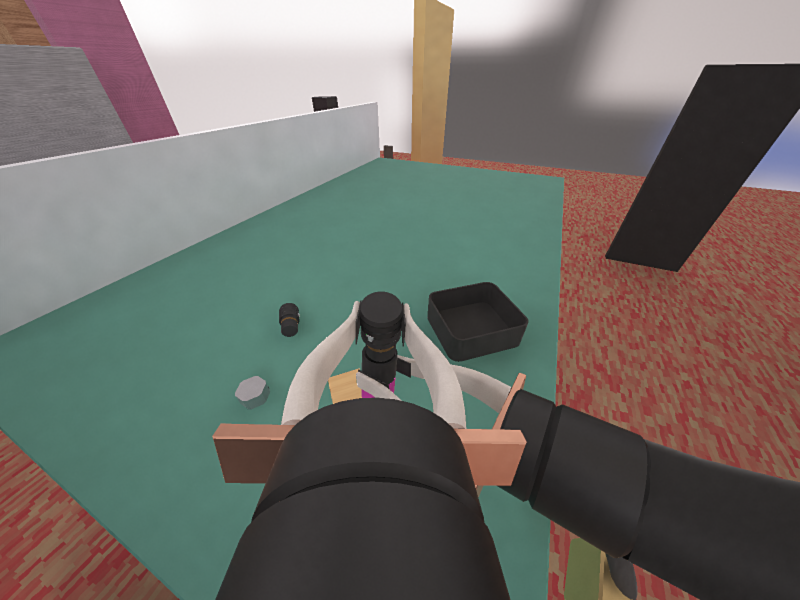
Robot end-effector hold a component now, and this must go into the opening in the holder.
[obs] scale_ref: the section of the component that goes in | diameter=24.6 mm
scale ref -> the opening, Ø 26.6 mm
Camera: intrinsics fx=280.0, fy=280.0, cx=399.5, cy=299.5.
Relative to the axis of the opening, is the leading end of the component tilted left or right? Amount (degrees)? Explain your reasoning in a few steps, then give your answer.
Leading end at (380, 349)
50 mm back along its center line: (381, 309)
If it were straight, that would be at (383, 295)
The difference has a component of 1.6 px left
At about 1.42 px/mm, that's 1.6 / 1.42 = 1.1 mm
Its tail end leans asin(1.1 / 50) = 1° that way, so its leading end points right
Answer: right, 1 degree
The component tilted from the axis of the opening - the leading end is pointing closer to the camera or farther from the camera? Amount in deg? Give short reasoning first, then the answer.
If it were straight, the component would be seen about 49° from end-on
It's seen about 32° from end-on
Its tail end leans 49 - 32 = 17° closer to the camera, so its leading end points farther from the camera
Answer: farther, 17 degrees
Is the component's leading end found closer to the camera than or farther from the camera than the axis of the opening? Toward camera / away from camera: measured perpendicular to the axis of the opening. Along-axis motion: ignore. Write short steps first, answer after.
Leading end at (380, 349), opening at (379, 352)
Gap along the axis ≈ 10.2 mm
Pushed straight in, it lands at (380, 358)
Its miss has a component of 5.8 px closer to the camera
Scale that way ≈ 0.81 px/mm
Offset = 5.8 / 0.81 = 7.2 mm
Answer: closer
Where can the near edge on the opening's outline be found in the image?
(379, 363)
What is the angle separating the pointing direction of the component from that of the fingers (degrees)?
66 degrees
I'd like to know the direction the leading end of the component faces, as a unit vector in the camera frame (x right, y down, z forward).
[-0.06, 0.67, 0.74]
